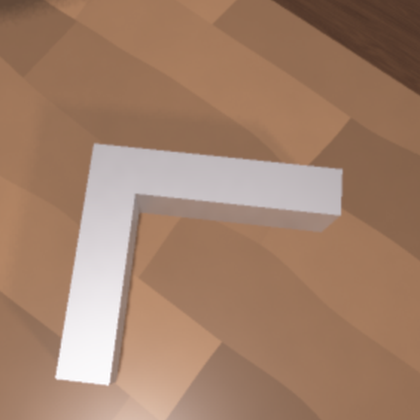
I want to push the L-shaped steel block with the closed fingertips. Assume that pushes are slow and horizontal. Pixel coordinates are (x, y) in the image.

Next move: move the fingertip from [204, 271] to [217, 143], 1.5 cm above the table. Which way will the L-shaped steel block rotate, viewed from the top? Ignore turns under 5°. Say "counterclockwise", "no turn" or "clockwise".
counterclockwise
